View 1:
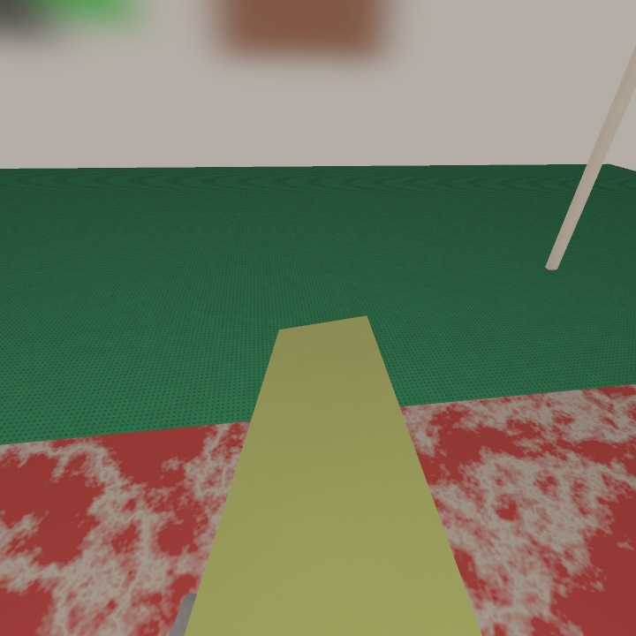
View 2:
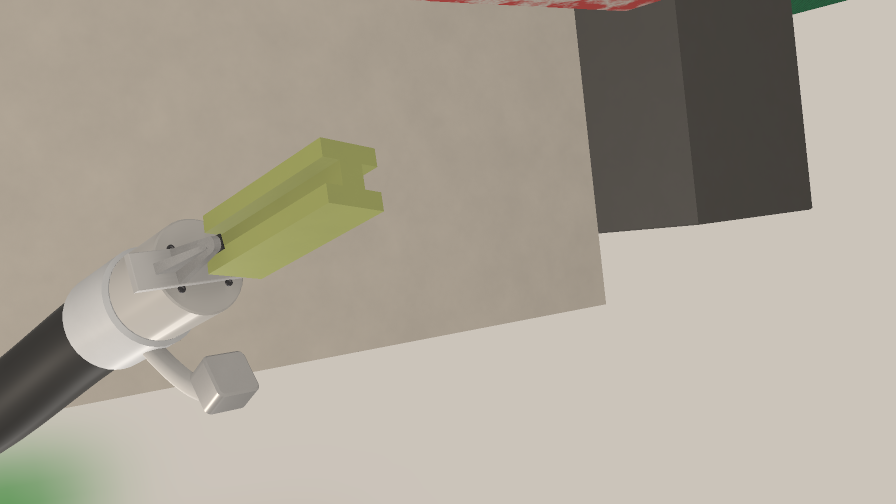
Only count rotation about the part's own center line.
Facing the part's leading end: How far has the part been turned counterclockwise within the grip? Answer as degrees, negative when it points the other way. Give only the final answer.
-11.4

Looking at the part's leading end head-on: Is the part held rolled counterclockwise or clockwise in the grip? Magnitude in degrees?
11.4 degrees clockwise

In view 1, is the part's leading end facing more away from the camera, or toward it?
Away

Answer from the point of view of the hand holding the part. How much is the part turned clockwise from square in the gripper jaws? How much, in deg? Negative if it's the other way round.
-11.4
